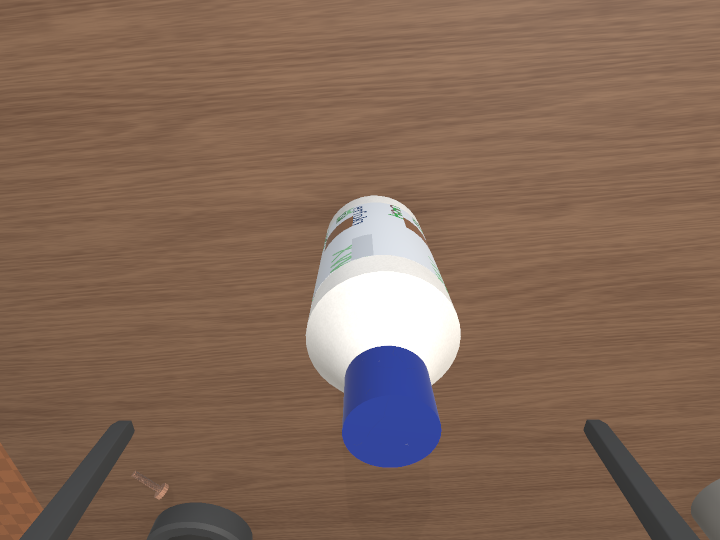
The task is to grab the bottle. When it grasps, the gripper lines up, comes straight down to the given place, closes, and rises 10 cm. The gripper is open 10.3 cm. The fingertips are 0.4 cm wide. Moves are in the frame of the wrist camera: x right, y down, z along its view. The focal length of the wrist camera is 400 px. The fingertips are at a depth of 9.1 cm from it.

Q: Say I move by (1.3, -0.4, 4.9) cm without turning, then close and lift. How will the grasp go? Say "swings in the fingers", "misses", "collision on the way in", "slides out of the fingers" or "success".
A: success

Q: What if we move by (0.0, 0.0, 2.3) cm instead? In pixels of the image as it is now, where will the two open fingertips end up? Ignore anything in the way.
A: (179, 393) and (539, 393)
